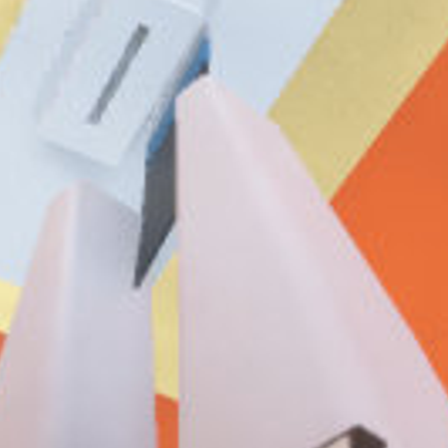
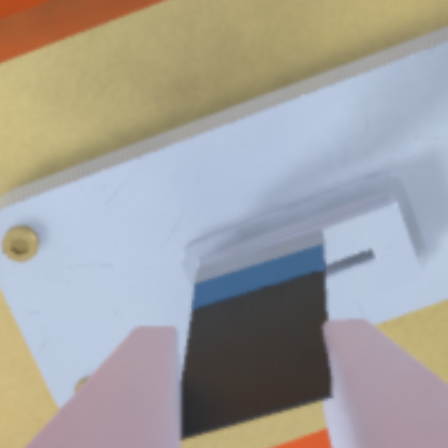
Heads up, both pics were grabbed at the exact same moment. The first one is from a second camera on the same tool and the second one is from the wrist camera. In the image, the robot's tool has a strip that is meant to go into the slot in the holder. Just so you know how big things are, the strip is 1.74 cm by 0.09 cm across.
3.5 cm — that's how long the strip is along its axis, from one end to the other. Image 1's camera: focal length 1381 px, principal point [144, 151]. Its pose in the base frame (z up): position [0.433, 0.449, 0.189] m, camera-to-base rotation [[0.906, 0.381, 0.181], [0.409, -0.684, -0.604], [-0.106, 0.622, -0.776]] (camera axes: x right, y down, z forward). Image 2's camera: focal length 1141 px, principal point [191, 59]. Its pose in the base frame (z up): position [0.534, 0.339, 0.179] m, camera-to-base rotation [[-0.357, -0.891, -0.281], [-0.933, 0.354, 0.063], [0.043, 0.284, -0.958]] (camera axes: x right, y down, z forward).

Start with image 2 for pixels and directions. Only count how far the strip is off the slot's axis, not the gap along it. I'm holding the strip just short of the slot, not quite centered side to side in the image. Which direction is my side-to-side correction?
Rightward.
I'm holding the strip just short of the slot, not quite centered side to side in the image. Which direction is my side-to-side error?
Leftward.
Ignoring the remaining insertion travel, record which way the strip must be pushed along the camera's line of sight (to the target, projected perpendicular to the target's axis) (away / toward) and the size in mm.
Away, 6 mm
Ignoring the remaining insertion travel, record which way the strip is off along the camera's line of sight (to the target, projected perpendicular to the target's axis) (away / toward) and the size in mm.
Toward, 6 mm
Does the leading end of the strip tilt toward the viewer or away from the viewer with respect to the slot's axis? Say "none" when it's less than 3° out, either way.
none
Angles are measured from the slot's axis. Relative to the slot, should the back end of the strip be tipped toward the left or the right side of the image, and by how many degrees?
Toward the right side, 8 degrees
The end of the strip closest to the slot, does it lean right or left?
It leans right.
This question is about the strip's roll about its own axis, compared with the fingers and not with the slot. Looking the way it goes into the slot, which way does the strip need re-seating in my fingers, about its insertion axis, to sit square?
Clockwise
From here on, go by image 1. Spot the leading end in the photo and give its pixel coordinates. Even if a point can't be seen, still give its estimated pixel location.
[179, 79]
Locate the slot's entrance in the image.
[117, 78]
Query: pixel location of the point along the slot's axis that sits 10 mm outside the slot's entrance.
[107, 124]
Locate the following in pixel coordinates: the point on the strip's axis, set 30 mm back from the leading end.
[169, 207]
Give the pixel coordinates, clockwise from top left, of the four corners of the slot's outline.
[139, 25], [150, 30], [96, 128], [85, 123]
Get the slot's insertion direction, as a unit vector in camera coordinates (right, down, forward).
[0.11, -0.62, 0.78]
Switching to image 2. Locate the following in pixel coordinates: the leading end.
[259, 251]
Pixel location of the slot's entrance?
[310, 277]
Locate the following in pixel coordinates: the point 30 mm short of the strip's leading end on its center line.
[252, 391]
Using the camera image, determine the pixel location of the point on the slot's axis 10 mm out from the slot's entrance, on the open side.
[322, 314]
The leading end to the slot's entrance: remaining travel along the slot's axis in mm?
2 mm
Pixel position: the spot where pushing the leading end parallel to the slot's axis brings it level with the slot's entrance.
[258, 246]
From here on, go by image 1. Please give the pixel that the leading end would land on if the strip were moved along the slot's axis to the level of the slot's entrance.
[180, 71]
